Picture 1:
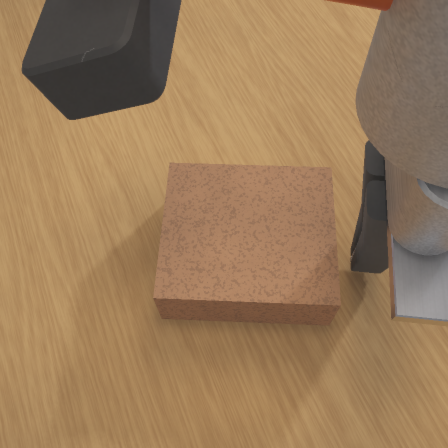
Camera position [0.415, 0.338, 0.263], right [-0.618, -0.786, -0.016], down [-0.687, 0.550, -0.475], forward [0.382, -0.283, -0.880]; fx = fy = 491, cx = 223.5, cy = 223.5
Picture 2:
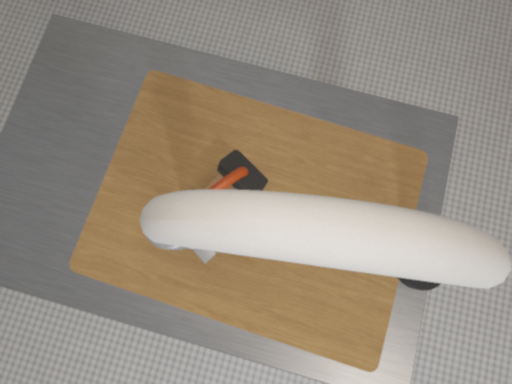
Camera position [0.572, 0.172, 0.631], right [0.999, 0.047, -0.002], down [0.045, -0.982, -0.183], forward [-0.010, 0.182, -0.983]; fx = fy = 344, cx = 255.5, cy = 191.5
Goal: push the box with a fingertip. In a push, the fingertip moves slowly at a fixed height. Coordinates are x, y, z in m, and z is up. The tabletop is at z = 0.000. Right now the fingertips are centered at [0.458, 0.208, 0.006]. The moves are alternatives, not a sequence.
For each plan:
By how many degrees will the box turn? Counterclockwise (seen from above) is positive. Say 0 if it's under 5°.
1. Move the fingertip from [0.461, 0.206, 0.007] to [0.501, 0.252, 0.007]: 0
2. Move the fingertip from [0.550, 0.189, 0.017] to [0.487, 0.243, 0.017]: -28
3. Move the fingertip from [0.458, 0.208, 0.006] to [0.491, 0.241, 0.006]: 0
